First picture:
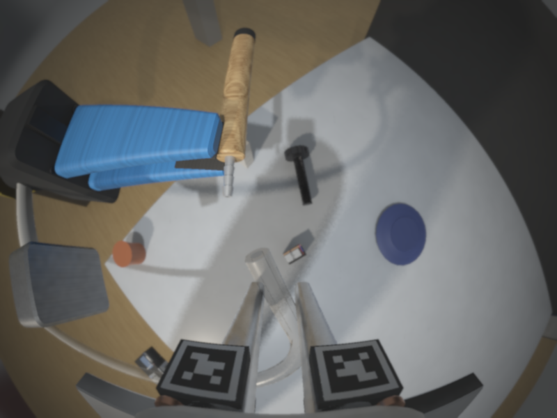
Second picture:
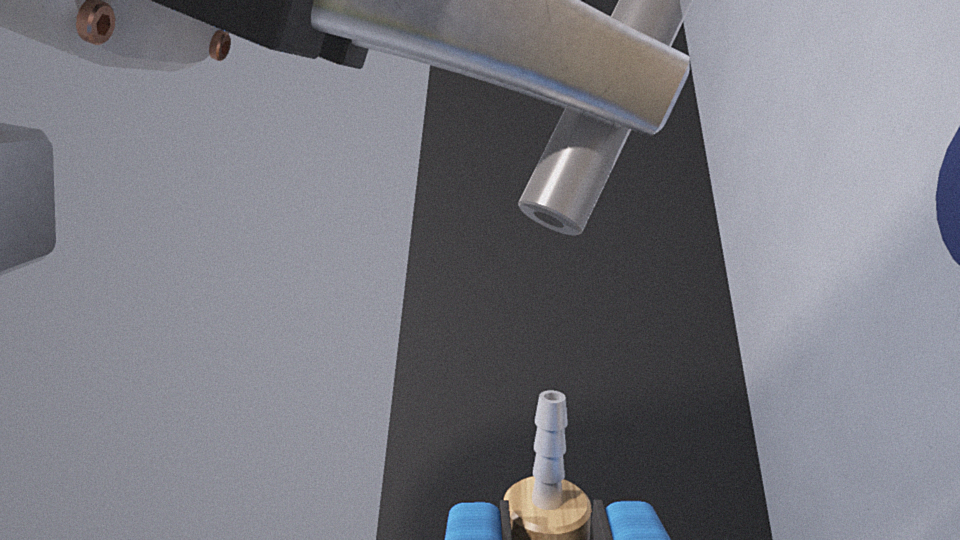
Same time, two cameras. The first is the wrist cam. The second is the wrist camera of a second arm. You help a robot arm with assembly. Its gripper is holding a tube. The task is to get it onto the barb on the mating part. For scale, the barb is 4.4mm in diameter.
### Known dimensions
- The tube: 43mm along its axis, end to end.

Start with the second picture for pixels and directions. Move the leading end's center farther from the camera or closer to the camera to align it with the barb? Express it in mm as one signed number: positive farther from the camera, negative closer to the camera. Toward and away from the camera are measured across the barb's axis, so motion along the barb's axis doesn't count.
-11.3
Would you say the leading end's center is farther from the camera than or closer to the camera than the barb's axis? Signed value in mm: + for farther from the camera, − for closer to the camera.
11.3
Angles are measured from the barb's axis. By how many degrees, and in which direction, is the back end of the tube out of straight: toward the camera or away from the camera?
27°, away from the camera
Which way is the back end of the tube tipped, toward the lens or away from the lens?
Away from the lens
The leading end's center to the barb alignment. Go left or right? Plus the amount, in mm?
1.5 mm right
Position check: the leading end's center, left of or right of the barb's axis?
Left
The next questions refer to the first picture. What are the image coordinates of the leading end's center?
[256, 254]
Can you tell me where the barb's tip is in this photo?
[227, 196]
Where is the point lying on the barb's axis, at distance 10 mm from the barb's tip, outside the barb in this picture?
[226, 222]
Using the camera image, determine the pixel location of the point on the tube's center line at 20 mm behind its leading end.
[277, 294]
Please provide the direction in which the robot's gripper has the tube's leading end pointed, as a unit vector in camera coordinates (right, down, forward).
[-0.37, -0.88, -0.30]
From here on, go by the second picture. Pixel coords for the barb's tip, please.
[552, 396]
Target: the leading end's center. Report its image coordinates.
[548, 219]
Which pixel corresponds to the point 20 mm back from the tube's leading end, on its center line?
[608, 98]
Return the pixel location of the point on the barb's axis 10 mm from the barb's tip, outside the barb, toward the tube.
[555, 325]
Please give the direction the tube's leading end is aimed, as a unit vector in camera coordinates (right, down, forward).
[-0.44, 0.89, -0.12]
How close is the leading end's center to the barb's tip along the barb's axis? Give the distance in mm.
21.4 mm
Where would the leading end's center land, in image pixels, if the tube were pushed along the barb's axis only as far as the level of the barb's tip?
[542, 360]
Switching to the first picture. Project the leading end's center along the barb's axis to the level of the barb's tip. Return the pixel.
[257, 196]
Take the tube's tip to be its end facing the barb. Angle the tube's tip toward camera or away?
away
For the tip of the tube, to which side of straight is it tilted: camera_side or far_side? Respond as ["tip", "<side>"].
["tip", "camera_side"]
